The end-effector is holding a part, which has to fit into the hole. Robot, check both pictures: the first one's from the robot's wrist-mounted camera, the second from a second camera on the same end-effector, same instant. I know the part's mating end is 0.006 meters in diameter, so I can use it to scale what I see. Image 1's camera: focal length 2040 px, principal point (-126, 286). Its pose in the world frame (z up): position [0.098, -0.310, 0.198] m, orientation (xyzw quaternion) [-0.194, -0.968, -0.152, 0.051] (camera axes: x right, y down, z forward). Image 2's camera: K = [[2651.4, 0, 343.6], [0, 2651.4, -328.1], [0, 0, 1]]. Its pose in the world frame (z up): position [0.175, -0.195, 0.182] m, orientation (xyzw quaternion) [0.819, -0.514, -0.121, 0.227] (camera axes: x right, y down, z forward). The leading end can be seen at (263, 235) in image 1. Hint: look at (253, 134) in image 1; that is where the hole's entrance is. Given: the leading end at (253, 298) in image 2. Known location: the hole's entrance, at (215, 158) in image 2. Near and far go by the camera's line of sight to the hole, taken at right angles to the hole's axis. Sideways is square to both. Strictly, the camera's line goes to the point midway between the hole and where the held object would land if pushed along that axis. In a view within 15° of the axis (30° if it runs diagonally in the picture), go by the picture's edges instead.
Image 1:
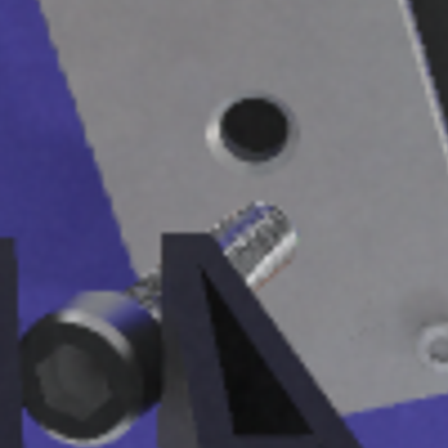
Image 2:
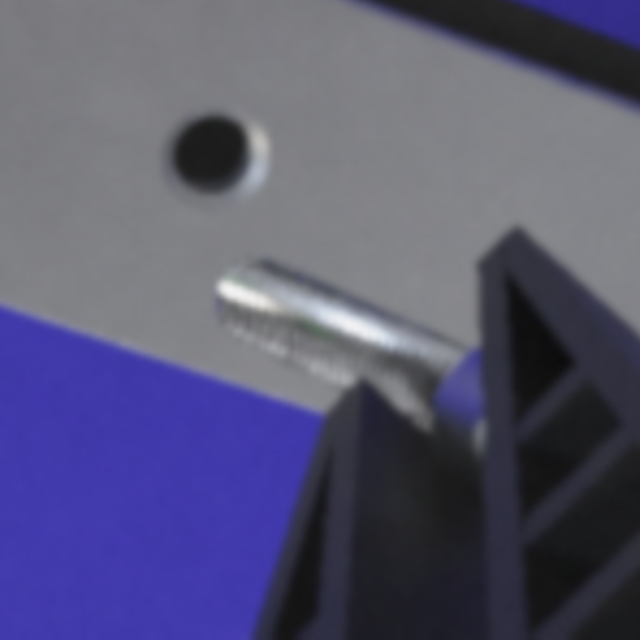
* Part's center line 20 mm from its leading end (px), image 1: (174, 304)
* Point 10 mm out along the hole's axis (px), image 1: (242, 174)
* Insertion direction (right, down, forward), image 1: [0.26, -0.42, 0.87]
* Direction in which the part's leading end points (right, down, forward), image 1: [0.48, -0.27, 0.83]
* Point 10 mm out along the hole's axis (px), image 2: (239, 197)
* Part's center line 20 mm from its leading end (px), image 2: (394, 367)
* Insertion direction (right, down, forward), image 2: [-0.22, -0.11, 0.97]
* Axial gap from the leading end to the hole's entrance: 24.3 mm
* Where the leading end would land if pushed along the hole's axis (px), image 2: (193, 193)
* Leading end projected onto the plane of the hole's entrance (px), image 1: (287, 130)

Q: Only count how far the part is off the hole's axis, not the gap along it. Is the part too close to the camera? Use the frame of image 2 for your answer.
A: No.

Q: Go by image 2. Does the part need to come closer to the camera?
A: Yes.

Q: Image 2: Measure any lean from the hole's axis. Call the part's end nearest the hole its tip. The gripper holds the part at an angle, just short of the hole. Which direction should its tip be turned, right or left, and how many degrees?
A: Right, 16 degrees

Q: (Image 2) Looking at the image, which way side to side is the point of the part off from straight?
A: Left
